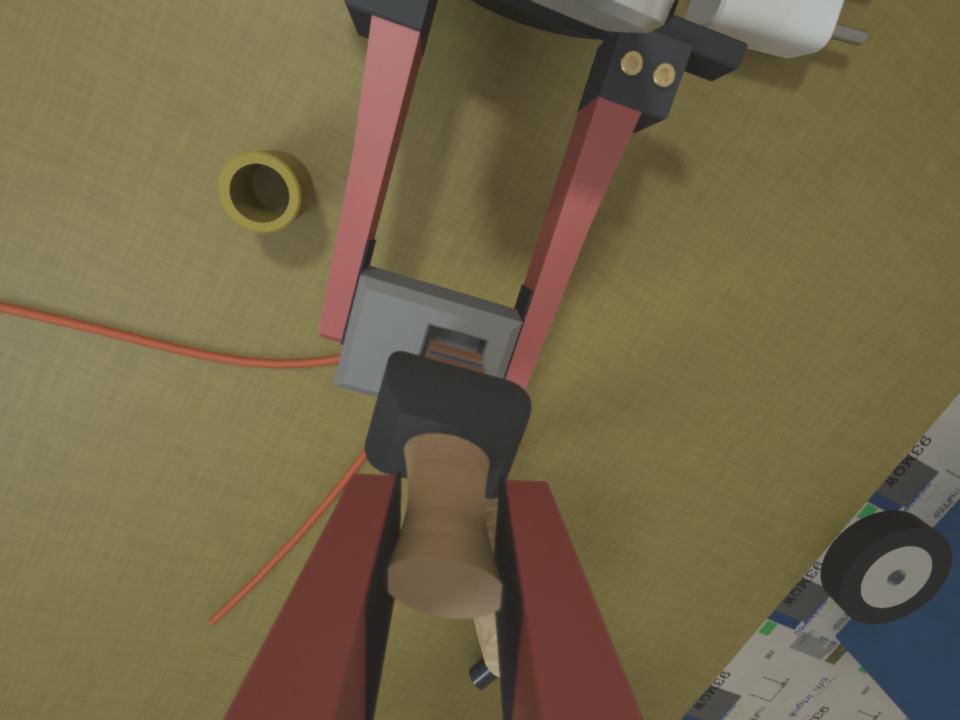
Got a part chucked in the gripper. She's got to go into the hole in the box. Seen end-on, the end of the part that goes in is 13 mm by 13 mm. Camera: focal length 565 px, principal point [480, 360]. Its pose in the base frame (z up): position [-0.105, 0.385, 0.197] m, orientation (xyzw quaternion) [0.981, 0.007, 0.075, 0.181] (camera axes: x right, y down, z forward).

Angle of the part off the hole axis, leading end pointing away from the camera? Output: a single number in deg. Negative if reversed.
0
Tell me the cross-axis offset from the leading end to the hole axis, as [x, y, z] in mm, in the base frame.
[0.4, 1.8, 0.0]
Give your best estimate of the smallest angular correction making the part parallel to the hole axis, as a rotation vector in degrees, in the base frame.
[0, 0, 0]
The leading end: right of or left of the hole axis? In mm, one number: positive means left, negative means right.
0.4
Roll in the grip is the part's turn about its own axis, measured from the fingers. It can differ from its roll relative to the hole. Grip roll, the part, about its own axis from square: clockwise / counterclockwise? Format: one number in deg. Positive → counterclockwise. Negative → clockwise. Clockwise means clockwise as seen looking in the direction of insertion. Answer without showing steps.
-14
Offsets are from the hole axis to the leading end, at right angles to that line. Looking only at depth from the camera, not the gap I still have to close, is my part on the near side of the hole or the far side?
It's on the far side.
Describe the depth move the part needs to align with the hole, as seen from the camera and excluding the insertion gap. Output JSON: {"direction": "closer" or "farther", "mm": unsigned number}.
{"direction": "closer", "mm": 1.8}
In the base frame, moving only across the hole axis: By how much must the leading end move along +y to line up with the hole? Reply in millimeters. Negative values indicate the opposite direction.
1.8
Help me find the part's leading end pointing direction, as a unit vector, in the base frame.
[0.10, -0.03, -0.99]
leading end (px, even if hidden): [448, 370]
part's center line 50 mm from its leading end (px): [446, 474]
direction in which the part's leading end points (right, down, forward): [-0.05, -0.33, 0.94]
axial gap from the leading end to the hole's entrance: 1.8 mm
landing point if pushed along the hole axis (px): [448, 367]
